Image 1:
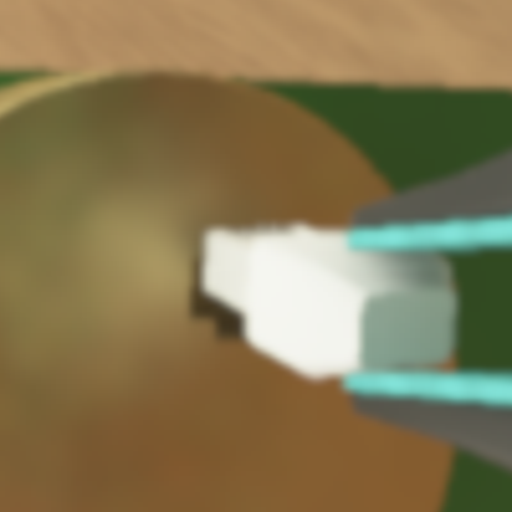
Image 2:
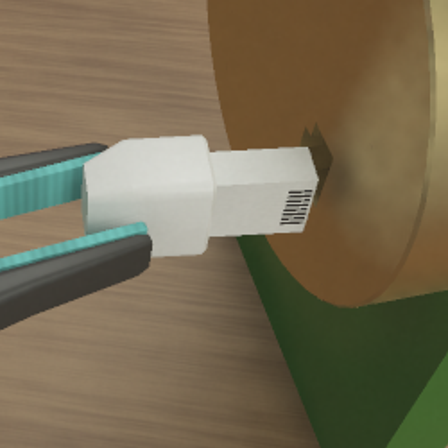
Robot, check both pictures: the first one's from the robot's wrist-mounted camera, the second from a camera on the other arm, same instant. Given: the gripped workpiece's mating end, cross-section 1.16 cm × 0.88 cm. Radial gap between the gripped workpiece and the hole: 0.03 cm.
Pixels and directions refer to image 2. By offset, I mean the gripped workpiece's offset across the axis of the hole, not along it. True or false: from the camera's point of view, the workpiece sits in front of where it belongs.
True
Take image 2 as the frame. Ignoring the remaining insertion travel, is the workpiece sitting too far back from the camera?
No.
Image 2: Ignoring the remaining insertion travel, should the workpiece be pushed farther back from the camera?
Yes.
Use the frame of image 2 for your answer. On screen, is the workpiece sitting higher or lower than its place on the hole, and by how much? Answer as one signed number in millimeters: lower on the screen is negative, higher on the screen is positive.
-3.2 mm
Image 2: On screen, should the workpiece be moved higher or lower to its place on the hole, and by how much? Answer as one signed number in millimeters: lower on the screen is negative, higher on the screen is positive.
+3.2 mm
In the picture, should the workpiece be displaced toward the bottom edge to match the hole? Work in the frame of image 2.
No
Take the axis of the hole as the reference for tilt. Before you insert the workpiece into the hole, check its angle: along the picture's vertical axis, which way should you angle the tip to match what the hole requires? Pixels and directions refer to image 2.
Up
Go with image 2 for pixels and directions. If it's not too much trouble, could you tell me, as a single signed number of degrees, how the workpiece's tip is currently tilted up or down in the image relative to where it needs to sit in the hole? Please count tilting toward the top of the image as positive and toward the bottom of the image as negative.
-7°
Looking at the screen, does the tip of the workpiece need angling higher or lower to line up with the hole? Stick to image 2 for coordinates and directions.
Higher
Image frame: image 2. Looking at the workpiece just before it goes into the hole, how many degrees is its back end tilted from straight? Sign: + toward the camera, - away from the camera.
-5°
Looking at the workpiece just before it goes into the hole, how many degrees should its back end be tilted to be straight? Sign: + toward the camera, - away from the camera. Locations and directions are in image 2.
+5°
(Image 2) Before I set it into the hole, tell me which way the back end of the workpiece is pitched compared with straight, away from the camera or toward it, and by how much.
Away from the camera by 5°
